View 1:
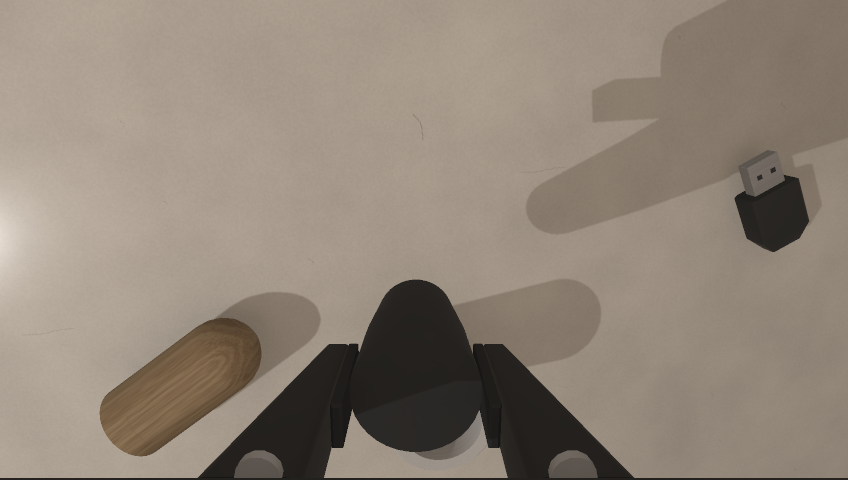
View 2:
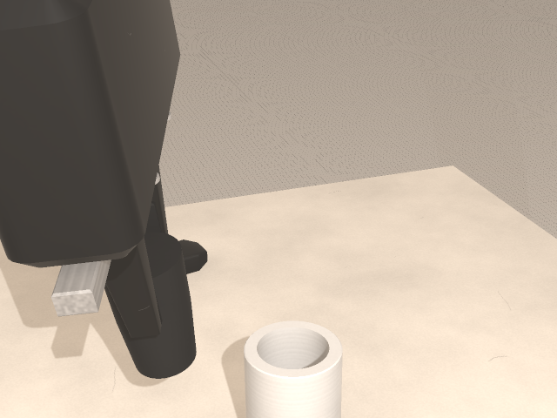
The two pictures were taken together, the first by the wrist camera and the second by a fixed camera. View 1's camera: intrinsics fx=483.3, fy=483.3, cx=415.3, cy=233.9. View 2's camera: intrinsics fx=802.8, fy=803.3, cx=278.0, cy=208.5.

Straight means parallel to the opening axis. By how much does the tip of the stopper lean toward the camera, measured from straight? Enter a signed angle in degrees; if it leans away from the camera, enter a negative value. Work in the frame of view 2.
-7.4°
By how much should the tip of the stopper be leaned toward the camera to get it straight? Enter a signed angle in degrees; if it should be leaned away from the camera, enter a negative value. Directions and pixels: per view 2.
7.4°
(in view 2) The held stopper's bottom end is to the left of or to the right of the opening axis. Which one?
left
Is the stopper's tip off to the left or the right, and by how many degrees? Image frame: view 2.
The right, 6.6°
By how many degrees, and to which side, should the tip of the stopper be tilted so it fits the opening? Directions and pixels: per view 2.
6.6° to the left
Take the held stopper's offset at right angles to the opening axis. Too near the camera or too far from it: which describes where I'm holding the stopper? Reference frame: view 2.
Too near the camera.
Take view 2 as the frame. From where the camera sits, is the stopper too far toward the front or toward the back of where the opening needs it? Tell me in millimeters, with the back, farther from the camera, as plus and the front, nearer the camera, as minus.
-7 mm
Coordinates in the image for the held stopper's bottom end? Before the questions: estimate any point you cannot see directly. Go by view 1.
(415, 314)
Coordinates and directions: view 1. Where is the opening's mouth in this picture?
(443, 427)
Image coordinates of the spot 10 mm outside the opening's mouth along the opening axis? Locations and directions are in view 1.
(450, 452)
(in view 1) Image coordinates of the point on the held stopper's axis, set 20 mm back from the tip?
(415, 348)
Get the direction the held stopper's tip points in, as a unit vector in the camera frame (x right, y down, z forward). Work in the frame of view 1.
[0.00, -0.20, 0.98]
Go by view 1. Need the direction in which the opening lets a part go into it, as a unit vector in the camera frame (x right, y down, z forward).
[-0.13, -0.31, 0.94]
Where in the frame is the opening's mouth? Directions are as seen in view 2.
(293, 347)
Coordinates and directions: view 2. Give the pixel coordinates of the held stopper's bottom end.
(165, 356)
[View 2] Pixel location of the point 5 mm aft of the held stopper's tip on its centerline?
(162, 344)
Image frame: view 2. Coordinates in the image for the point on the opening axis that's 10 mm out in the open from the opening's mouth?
(292, 321)
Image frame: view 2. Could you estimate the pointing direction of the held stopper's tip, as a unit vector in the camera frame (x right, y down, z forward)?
[0.12, 0.83, 0.54]
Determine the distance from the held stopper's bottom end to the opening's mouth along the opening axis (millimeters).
4
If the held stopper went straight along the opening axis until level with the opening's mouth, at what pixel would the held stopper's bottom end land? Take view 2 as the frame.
(166, 367)
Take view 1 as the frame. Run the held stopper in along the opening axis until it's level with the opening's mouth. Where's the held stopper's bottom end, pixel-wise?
(413, 307)
